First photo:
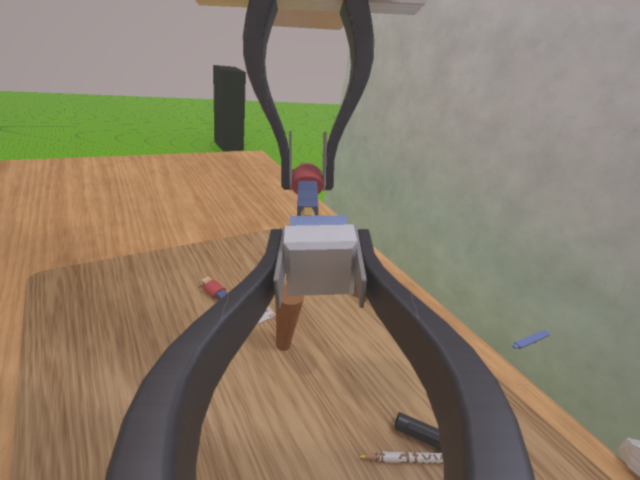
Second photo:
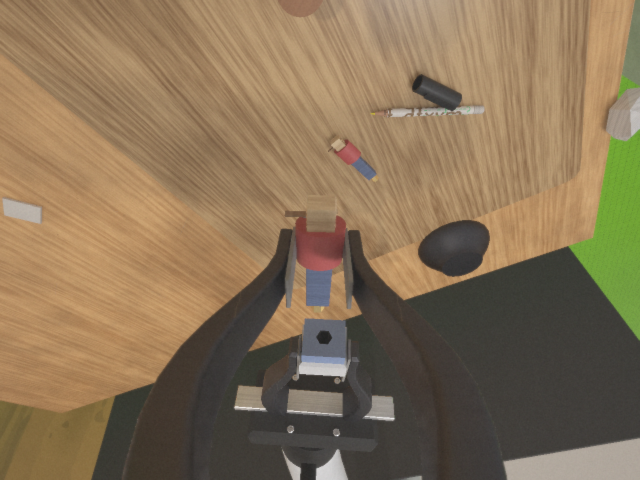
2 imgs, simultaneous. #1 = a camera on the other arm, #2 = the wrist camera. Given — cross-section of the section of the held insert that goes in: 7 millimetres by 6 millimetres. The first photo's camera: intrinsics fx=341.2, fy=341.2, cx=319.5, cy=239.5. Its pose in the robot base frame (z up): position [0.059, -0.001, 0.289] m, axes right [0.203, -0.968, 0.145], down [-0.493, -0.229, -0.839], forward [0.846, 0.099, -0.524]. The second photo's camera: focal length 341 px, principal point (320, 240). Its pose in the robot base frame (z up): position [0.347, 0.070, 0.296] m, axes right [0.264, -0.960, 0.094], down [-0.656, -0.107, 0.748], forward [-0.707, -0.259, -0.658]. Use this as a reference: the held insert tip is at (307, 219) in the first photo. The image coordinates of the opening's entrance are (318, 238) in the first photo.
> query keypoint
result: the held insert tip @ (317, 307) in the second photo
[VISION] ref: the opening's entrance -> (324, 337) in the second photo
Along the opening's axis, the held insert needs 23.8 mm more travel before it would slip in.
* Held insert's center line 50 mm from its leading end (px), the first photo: (307, 180)
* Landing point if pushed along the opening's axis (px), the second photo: (316, 329)
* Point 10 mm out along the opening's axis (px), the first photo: (317, 226)
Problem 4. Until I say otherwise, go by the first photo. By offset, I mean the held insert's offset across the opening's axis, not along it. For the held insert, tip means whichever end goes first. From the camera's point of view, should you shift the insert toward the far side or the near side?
The near side
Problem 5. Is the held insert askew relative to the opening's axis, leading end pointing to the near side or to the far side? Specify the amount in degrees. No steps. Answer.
0°
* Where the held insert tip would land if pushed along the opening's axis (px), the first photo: (308, 246)
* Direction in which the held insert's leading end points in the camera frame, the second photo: [-0.03, 0.66, 0.75]
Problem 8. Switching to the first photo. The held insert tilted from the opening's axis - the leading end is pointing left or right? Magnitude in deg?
0°
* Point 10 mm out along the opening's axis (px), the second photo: (324, 328)
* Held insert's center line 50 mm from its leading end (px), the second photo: (320, 241)
